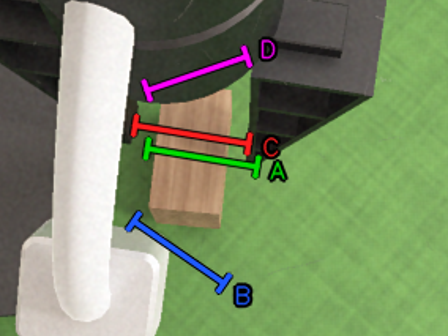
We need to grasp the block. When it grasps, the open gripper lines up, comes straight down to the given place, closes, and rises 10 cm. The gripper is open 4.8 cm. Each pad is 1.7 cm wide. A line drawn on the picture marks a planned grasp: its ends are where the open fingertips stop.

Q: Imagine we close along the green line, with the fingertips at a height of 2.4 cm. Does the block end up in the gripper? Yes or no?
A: Yes
